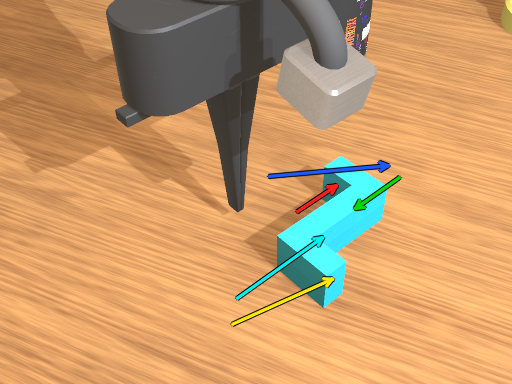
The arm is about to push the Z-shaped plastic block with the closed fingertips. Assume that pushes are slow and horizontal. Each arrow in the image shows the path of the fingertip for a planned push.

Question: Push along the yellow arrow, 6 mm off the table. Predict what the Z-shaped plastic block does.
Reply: It slides, and turns counterclockwise by about 10° (seen from above).

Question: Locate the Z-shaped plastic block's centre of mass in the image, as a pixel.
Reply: (332, 226)
